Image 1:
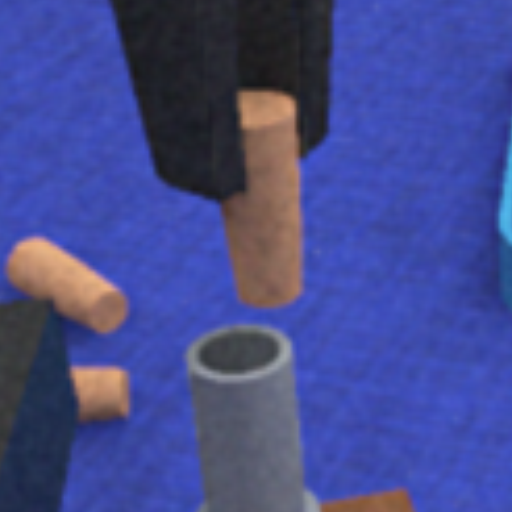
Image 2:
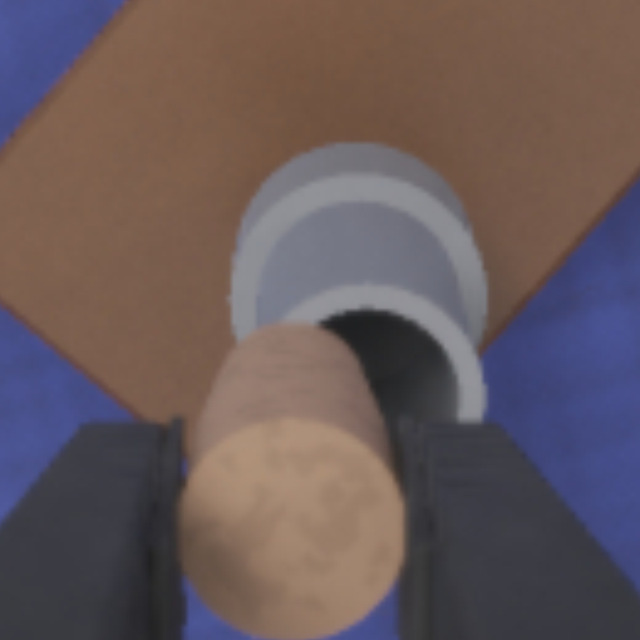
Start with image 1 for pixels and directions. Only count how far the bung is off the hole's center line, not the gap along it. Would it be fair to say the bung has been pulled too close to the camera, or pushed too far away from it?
pushed

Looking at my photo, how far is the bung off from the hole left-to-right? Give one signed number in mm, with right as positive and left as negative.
+5.2 mm
